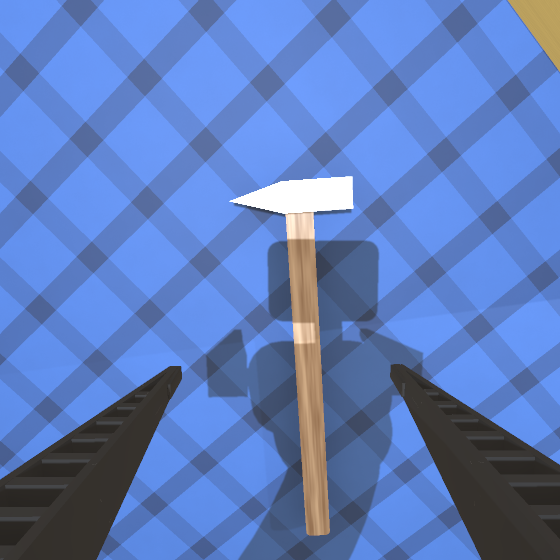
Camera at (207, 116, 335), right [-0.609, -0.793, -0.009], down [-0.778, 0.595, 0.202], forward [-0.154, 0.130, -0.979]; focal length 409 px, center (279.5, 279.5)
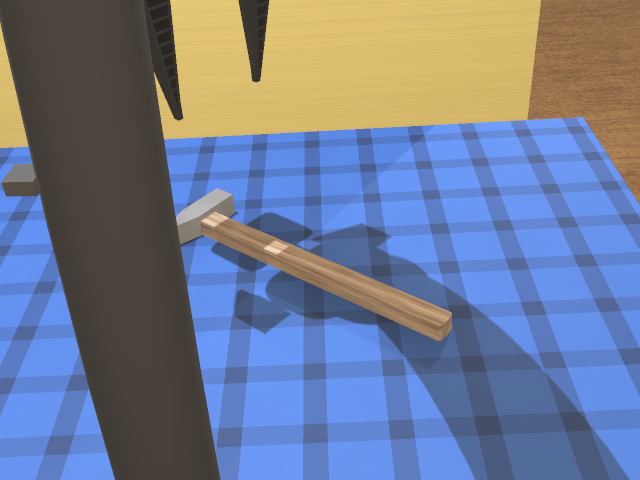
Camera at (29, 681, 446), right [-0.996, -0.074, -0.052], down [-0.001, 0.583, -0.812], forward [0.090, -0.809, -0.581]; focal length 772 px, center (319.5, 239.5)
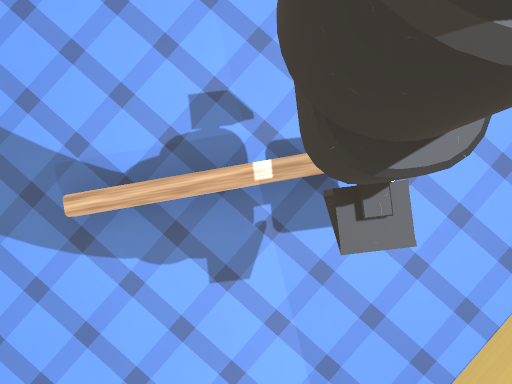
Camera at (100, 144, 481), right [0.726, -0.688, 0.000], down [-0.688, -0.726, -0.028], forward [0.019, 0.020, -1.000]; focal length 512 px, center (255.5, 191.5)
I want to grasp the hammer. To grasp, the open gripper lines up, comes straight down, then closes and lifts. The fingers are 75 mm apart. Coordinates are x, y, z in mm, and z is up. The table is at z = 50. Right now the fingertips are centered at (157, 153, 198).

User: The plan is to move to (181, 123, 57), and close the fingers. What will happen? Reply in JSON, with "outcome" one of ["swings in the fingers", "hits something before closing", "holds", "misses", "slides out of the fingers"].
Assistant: {"outcome": "holds"}

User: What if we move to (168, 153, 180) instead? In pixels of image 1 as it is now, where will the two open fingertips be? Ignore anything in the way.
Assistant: (175, 333) and (363, 331)

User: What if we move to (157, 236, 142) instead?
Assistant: (86, 417) and (230, 416)

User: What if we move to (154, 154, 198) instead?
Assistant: (185, 379) and (393, 377)

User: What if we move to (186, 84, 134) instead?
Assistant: (285, 190) and (442, 188)

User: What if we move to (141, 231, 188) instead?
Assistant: (69, 496) and (249, 495)

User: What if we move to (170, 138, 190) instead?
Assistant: (195, 316) and (398, 314)

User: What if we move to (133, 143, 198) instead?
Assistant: (244, 406) and (449, 404)

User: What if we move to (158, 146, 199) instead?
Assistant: (195, 360) and (407, 358)
